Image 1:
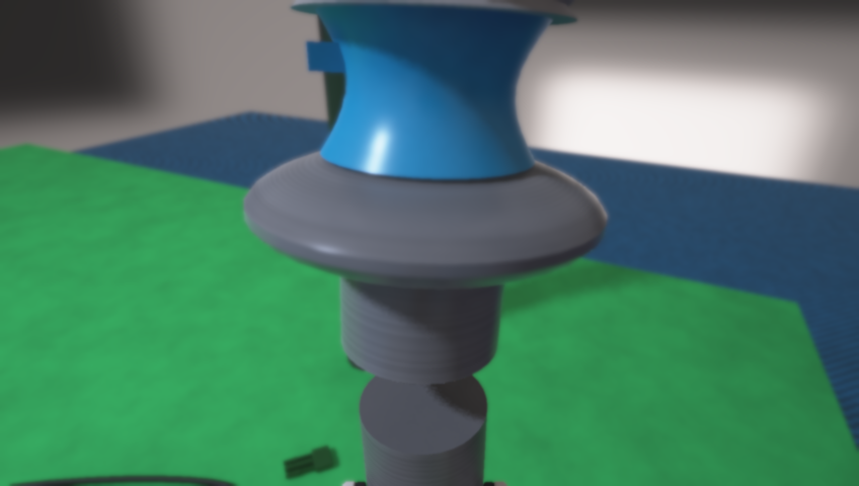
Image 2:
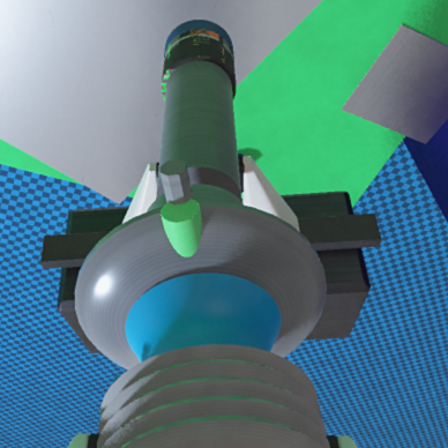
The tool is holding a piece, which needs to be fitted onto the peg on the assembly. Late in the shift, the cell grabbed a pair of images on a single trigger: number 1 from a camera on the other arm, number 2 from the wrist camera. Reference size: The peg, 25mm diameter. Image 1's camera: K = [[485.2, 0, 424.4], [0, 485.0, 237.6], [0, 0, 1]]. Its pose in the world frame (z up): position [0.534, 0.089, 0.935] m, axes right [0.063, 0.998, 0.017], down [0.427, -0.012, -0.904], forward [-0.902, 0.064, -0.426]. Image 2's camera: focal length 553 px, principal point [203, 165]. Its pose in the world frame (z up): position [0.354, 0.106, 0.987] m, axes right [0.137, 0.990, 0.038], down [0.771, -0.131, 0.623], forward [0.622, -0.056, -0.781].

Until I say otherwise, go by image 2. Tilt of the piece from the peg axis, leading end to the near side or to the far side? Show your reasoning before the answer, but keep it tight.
If it were straight, the piece would be seen about 46° from end-on
It's seen about 40° from end-on
Its rear end leans 46 - 40 = 6° to the near side, so its leading end points to the far side
Answer: far side
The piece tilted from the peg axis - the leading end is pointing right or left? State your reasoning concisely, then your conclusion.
Leading end at [196, 227]
50 mm back along its center line: [208, 393]
If it were straight, that would be at [195, 406]
The difference has a component of 12.7 px right
At about 5.03 px/mm, that's 12.7 / 5.03 = 2.5 mm
Its rear end leans asin(2.5 / 50) = 3° that way, so its leading end points left
Answer: left
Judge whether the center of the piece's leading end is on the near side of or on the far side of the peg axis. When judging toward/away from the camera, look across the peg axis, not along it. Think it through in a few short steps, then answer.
Image 2: leading end at [196, 227], peg at [198, 199]
Image 1: leading end at [419, 336], peg at [423, 400]
Let g be the gap along the axis, d the offset away from image 2's camera, and s the offset to the right in image 2
s ≈ -0.6 mm
In image 2 it looks 7.4 mm out along the axis: 0.68 g + 0.73 d = 7.4
In image 1 it looks 11.5 mm out along the axis: 0.71 g - 0.7 d - 0.07 s = 11.5
Solving: g = 13.6 mm, d = -2.6 mm
Answer: near side
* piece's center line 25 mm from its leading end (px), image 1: [425, 208]
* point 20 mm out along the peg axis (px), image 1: [421, 315]
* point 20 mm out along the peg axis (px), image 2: [198, 251]
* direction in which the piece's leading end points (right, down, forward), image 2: [-0.06, -0.56, 0.83]
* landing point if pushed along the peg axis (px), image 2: [196, 193]
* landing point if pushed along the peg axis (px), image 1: [421, 391]
